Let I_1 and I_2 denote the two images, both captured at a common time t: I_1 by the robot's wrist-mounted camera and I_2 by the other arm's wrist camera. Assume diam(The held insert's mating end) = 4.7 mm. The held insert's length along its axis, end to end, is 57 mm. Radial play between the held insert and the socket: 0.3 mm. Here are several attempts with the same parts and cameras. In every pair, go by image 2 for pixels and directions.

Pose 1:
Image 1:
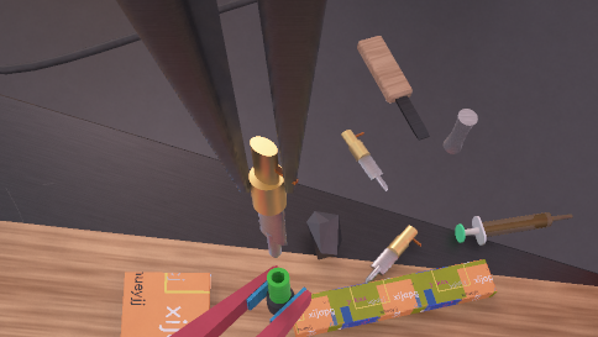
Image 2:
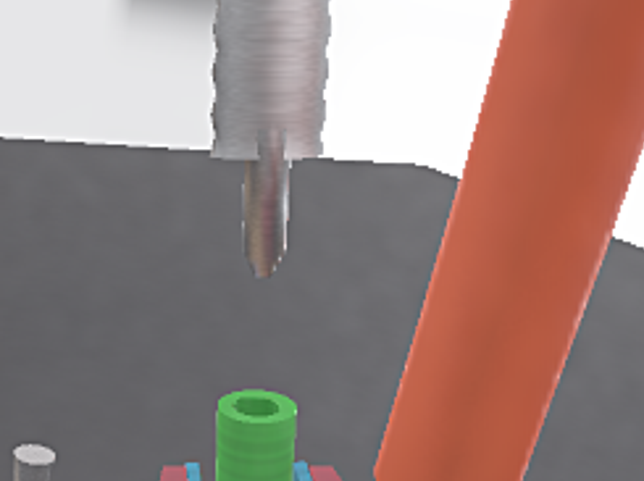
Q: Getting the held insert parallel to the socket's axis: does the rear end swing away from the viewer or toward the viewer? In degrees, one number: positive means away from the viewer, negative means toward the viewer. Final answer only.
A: 0

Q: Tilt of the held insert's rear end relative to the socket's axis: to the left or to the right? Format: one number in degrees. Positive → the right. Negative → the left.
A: 0
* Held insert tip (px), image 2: (262, 275)
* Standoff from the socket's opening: 15.5 mm

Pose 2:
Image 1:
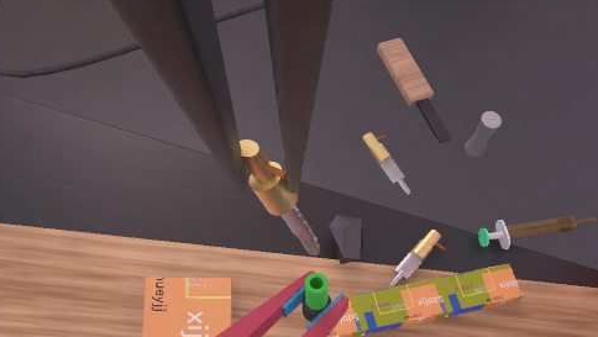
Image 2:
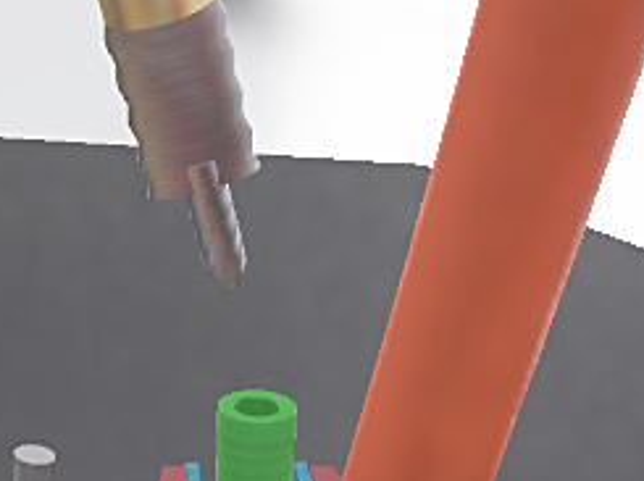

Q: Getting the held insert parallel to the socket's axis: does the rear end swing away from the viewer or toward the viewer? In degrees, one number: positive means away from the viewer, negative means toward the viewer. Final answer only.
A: 15

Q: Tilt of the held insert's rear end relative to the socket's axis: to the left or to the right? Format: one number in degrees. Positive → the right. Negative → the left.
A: -13
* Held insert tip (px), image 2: (230, 283)
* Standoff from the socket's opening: 13.4 mm

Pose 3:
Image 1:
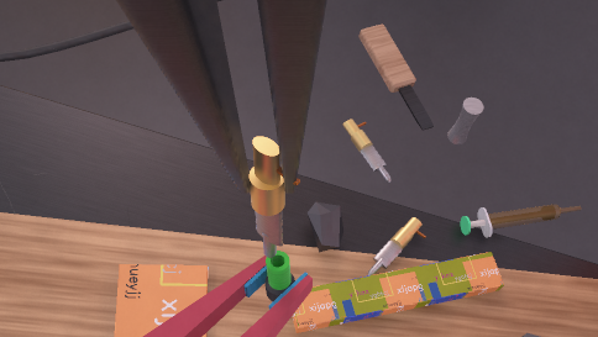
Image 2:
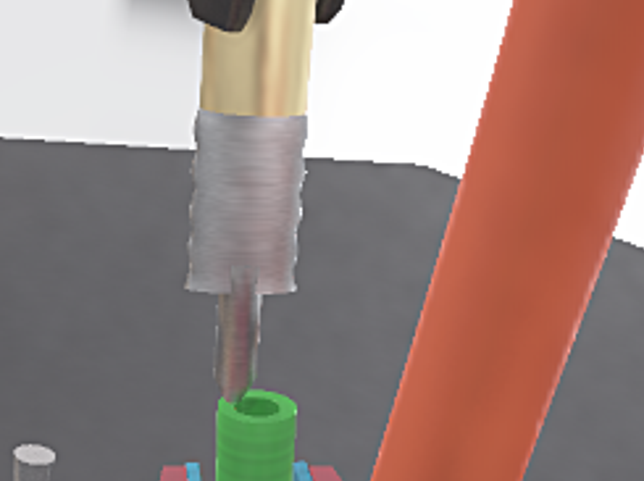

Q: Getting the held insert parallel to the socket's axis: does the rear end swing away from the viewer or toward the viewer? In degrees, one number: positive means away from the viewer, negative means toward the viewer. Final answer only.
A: -2

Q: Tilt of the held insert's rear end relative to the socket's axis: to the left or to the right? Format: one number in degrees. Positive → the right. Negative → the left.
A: 2
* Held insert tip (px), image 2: (232, 400)
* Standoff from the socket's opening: 1.2 mm

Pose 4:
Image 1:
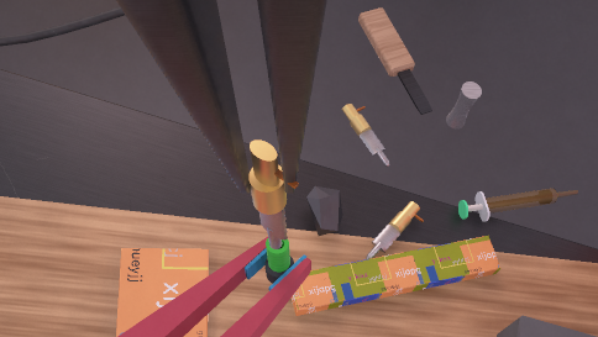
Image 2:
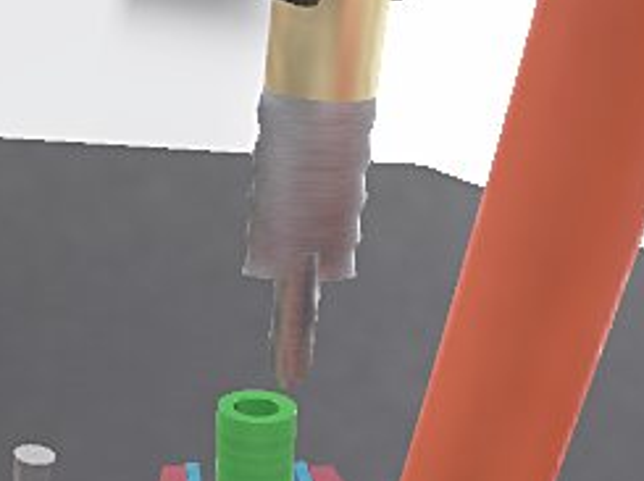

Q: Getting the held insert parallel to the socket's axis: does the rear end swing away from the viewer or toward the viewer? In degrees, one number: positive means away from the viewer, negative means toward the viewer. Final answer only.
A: 3

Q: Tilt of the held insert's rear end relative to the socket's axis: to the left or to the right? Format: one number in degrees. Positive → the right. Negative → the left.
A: 3
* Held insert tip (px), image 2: (286, 385)
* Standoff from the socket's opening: 3.9 mm

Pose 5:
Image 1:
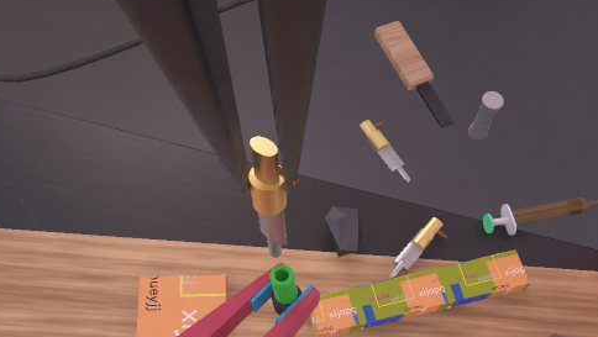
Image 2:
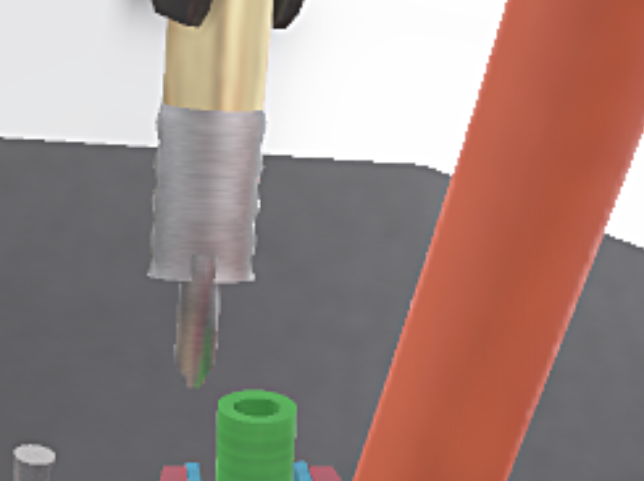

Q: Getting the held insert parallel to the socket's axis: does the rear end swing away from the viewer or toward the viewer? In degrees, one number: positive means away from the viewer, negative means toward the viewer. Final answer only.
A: -3

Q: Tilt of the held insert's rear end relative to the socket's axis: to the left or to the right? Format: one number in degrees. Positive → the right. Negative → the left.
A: 3
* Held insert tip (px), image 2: (193, 385)
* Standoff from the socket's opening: 0.8 mm

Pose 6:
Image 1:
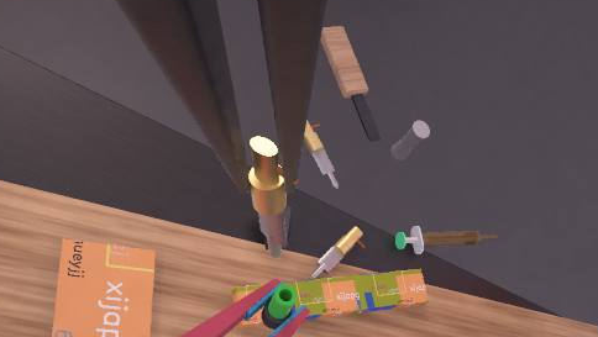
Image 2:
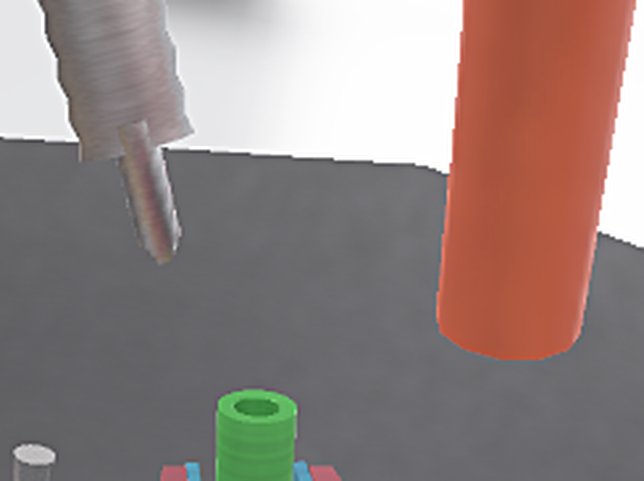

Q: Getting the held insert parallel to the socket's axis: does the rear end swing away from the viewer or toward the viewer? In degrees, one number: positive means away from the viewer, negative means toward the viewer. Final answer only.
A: 8

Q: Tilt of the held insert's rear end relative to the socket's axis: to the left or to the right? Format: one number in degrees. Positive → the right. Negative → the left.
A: -13
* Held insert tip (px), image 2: (164, 259)
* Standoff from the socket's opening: 17.1 mm
